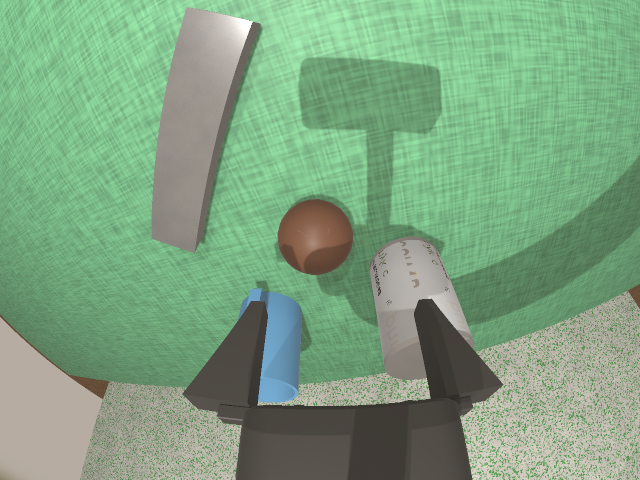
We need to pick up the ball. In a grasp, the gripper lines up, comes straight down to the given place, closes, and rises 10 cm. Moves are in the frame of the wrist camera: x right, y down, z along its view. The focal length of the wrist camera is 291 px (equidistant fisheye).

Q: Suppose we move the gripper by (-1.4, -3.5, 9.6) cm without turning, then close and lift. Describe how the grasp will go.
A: It's held firmly, and lifts cleanly.

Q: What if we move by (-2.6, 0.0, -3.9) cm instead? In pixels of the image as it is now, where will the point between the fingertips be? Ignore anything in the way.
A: (277, 334)

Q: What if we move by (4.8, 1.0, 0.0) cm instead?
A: (434, 324)

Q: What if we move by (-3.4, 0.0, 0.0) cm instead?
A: (272, 309)

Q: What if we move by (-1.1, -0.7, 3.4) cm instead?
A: (319, 283)

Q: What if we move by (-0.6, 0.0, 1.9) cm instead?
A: (329, 300)

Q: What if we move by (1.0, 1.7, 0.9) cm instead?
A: (360, 335)

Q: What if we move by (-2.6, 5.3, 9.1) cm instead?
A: (301, 345)

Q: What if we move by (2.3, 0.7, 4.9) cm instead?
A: (371, 301)
